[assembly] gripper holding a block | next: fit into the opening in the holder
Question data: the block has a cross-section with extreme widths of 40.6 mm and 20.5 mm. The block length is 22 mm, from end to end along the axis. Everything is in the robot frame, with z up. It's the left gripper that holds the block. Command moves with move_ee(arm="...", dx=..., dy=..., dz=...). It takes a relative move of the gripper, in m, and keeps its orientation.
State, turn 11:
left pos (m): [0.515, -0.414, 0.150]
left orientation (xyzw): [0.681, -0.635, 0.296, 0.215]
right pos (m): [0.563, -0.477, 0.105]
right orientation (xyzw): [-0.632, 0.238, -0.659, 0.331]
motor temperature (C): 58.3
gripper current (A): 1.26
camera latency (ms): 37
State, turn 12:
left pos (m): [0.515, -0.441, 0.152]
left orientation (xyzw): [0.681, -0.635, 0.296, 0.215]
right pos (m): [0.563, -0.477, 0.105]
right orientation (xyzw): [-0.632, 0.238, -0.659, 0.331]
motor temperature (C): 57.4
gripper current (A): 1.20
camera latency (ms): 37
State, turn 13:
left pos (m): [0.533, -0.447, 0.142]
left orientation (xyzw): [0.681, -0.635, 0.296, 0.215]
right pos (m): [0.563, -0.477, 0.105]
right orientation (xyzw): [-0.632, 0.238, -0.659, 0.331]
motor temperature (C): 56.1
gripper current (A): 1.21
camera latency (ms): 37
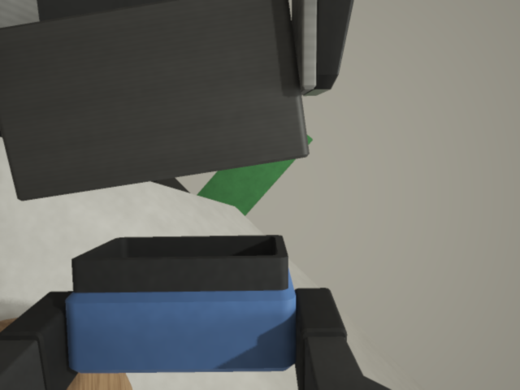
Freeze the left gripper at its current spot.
move_ee(arm="left", dx=0.000, dy=0.000, dz=0.000)
